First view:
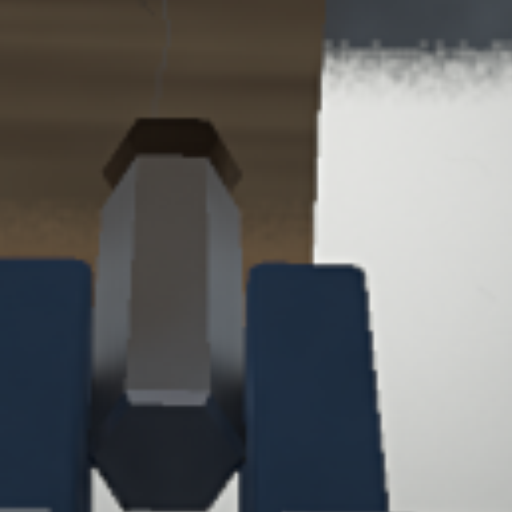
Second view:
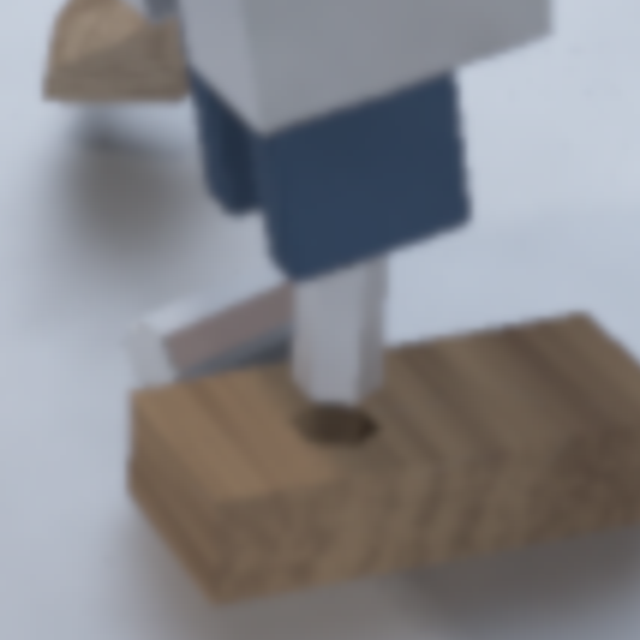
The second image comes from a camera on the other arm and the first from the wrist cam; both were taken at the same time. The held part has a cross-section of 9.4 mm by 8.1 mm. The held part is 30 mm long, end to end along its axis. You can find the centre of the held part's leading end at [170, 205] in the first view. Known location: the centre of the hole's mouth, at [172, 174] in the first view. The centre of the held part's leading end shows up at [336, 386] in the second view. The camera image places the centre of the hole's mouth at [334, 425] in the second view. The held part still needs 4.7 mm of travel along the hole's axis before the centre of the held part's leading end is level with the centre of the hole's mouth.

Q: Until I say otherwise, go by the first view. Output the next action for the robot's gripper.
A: It's lined up and straight, so slide it straight in.
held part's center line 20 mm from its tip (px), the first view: [168, 359]
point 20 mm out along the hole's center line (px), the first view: [169, 318]
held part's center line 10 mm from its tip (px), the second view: [341, 304]
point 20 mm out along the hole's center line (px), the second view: [345, 259]
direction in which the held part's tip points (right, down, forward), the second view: [0.02, 0.87, 0.49]
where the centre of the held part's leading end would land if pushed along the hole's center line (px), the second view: [334, 425]
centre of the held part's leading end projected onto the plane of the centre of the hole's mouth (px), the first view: [171, 174]
